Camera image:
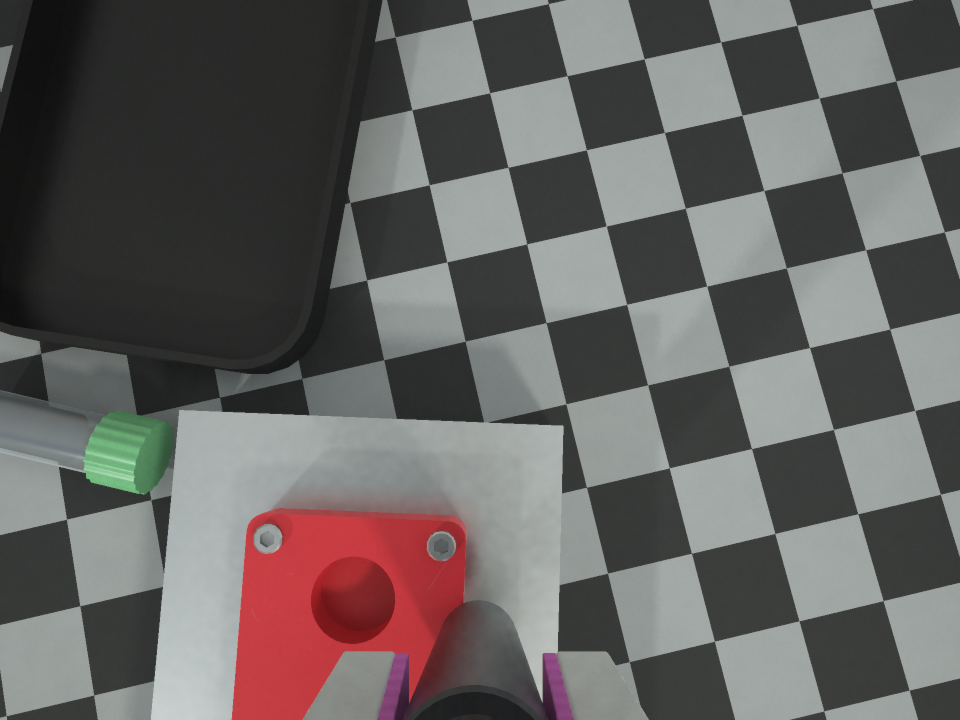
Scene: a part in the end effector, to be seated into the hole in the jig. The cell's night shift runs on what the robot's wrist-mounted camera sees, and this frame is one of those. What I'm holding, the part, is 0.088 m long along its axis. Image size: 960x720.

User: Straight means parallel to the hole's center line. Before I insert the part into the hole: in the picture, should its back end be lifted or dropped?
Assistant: Dropped
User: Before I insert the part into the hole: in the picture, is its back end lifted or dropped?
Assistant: Lifted
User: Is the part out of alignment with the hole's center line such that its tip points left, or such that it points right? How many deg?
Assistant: 0 degrees
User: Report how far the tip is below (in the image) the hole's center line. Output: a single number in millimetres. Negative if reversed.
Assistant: 8
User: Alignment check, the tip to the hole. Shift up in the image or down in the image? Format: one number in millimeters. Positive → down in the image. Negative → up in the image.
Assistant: -8
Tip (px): [478, 642]
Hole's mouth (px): [353, 599]
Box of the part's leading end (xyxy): [438, 600, 518, 685]
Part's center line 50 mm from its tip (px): [477, 694]
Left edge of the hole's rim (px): [310, 599]
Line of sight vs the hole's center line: 16 degrees
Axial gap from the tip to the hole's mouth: 4 mm
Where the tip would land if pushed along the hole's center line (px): [478, 637]
